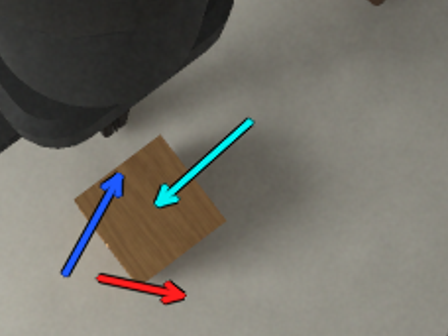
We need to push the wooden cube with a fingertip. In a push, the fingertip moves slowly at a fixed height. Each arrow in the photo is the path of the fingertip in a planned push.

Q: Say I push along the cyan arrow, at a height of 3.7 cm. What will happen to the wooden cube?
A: It slides along with almost no turn.
